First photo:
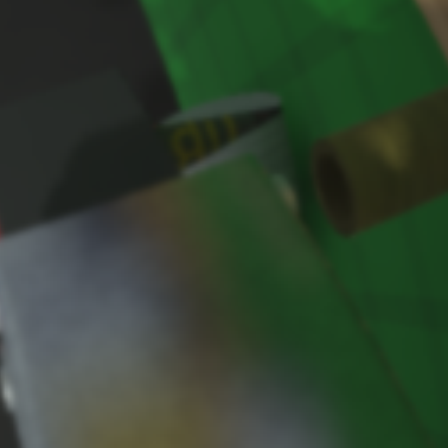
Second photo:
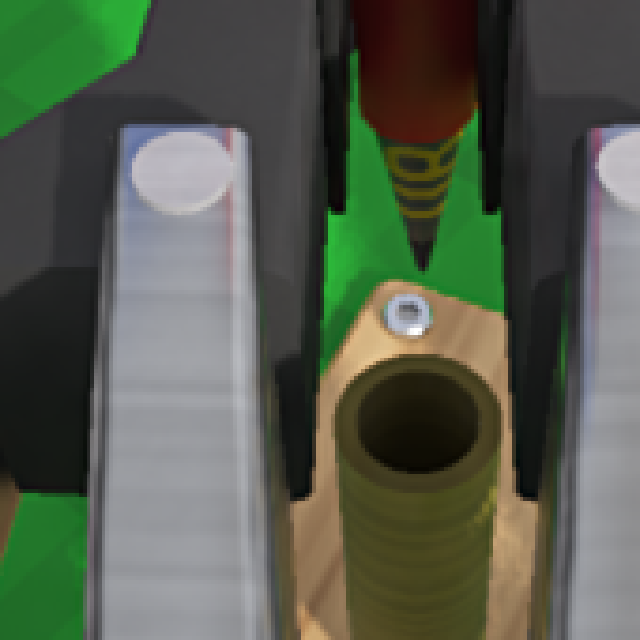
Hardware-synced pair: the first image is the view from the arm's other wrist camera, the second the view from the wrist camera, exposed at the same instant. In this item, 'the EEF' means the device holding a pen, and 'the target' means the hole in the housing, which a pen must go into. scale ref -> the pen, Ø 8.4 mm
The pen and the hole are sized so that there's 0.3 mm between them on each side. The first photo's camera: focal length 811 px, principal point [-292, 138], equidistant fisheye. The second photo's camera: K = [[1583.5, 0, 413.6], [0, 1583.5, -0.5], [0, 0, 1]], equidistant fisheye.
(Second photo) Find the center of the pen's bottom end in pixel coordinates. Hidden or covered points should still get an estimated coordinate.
[422, 268]

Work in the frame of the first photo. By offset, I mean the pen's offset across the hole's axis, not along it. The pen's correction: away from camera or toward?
Toward the camera.

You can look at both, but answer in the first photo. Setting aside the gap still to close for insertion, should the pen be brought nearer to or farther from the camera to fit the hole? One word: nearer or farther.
nearer

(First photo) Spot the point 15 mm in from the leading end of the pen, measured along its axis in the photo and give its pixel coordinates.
[182, 145]

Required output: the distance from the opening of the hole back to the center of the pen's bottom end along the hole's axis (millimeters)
0.2 mm

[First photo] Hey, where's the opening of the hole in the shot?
[333, 188]

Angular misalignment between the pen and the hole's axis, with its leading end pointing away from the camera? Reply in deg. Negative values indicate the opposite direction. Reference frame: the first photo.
-2

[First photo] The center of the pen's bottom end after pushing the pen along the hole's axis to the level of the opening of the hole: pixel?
[282, 108]

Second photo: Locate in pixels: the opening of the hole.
[418, 421]

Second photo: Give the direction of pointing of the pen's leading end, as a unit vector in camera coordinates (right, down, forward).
[0.02, 0.76, 0.65]

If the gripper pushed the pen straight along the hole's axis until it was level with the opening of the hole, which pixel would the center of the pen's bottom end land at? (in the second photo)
[422, 269]

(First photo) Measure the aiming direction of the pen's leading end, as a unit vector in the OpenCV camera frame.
[0.89, -0.31, -0.33]

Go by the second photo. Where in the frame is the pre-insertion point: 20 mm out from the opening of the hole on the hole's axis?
[418, 248]

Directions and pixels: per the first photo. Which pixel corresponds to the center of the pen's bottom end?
[281, 108]

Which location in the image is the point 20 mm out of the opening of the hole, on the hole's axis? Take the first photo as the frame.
[191, 242]

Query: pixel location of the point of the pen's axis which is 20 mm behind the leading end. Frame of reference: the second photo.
[417, 83]
